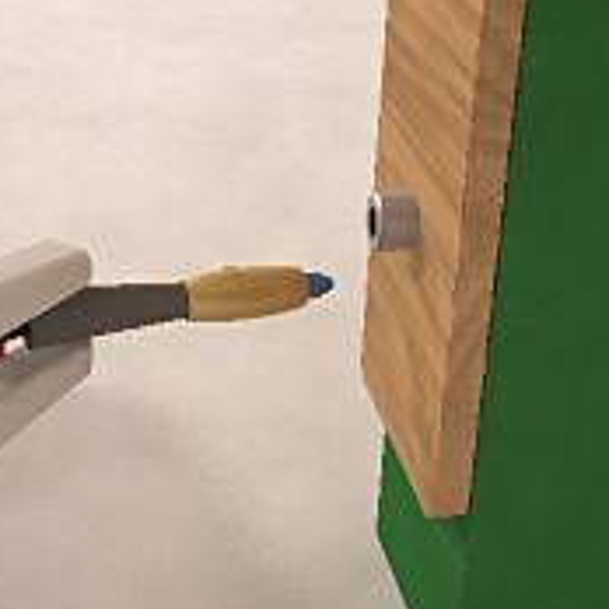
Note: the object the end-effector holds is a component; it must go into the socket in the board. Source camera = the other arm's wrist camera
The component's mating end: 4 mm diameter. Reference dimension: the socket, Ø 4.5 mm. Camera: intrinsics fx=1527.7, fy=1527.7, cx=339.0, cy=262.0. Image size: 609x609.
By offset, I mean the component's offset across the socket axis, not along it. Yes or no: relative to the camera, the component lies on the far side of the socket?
Yes
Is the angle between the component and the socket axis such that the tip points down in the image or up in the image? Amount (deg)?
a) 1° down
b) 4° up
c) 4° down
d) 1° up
b
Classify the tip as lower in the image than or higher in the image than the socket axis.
lower
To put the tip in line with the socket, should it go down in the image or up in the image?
up
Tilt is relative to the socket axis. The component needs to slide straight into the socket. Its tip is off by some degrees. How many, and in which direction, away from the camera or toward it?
10 degrees, away from the camera.
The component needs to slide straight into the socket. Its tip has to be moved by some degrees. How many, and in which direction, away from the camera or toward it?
10 degrees, toward the camera.
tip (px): x=331, y=283
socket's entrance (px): x=372, y=222
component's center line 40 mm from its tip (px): x=70, y=313
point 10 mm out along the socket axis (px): x=305, y=224
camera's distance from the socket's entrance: 22.4 cm
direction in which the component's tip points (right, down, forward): [0.92, -0.10, 0.38]
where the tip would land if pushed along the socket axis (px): x=361, y=281
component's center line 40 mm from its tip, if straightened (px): x=63, y=295
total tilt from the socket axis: 10°
